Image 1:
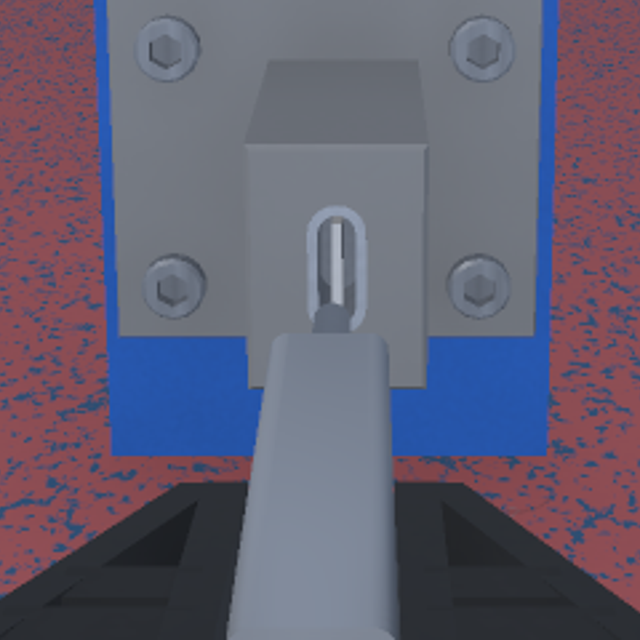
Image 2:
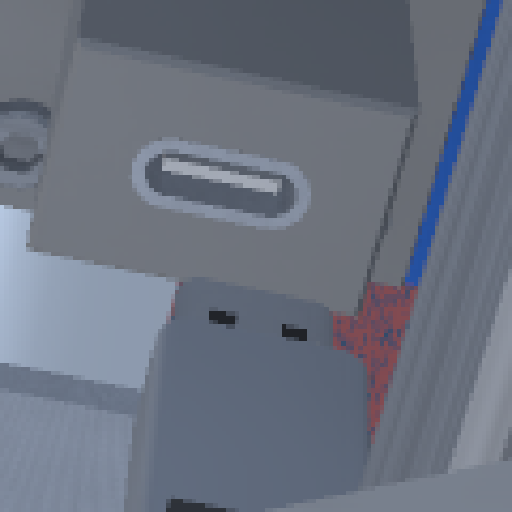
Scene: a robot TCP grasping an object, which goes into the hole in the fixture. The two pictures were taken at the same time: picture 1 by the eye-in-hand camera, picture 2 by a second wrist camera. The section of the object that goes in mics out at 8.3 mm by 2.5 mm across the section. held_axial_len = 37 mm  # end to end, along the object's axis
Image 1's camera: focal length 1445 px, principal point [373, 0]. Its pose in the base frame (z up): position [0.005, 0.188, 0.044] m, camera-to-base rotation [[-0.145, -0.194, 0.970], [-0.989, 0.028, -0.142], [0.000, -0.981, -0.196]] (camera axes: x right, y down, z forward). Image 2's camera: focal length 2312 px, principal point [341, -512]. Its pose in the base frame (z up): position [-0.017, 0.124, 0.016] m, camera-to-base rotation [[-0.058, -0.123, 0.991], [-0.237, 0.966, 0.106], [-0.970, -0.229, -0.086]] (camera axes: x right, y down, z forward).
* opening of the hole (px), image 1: [336, 270]
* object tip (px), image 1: [332, 359]
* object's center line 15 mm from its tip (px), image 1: [326, 470]
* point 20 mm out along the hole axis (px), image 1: [328, 395]
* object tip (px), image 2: [254, 307]
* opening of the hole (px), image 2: [221, 184]
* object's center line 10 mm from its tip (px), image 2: [248, 434]
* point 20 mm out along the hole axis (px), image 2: [209, 416]
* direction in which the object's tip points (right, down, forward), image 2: [-0.01, -0.25, 0.97]
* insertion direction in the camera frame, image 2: [-0.02, -0.26, 0.96]
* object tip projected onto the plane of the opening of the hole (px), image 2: [256, 192]
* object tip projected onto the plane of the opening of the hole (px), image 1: [336, 296]
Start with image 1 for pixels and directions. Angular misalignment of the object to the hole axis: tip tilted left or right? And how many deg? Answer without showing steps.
0°
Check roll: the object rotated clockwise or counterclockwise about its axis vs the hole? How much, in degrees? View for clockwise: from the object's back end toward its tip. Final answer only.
0°
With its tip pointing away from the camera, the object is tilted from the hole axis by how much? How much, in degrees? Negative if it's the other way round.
1
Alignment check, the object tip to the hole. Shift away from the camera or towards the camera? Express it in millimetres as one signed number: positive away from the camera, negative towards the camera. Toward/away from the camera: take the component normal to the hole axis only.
-2
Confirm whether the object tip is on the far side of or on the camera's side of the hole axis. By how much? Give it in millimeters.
2 mm to the far side
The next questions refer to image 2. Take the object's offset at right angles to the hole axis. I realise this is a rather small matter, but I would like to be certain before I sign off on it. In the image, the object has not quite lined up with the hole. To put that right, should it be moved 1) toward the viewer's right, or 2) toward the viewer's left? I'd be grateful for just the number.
2
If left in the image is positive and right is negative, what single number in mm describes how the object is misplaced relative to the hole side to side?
-2 mm
